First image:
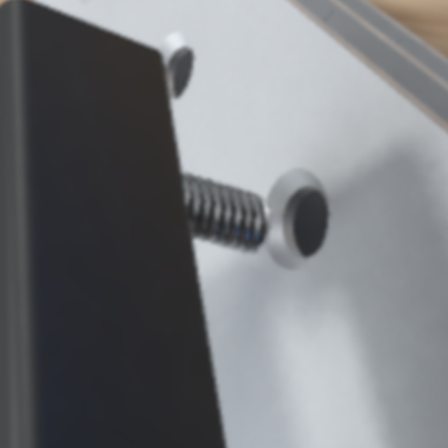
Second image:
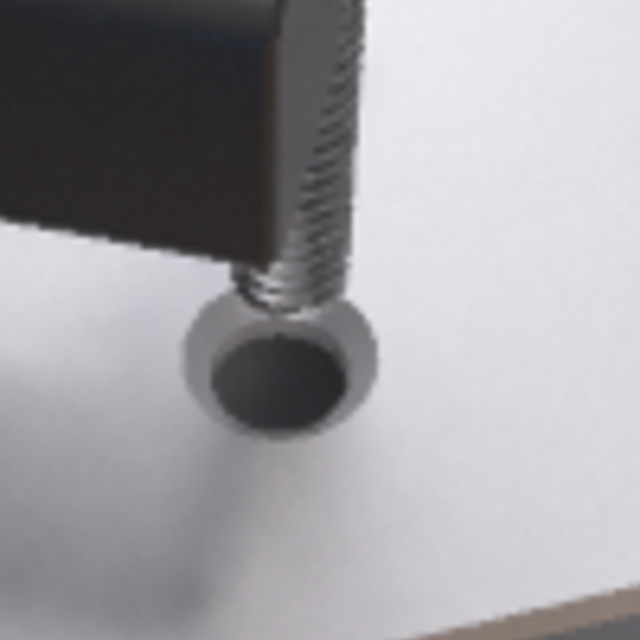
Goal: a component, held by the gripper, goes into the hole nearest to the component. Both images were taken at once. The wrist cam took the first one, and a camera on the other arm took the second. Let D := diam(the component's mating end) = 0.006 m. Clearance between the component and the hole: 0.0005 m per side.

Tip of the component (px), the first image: (254, 223)
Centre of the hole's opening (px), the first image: (294, 218)
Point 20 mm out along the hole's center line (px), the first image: (131, 165)
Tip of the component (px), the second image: (289, 276)
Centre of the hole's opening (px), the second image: (280, 358)
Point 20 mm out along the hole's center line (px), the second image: (285, 96)
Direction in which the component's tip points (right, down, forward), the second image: [0.04, 0.51, 0.86]
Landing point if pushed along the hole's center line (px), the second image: (288, 314)
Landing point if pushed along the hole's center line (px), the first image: (277, 231)
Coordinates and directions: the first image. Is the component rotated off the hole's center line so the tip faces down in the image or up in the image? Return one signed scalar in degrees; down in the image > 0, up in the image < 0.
-1.0
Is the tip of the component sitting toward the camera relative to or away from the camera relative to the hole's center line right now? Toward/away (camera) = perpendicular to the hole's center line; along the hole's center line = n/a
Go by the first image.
Away
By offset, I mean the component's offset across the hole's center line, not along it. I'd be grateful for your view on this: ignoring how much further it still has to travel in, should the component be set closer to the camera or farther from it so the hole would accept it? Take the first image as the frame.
closer
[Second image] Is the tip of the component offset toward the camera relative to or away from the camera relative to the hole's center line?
Away
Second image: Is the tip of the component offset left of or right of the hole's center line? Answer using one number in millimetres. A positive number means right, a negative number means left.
0.4
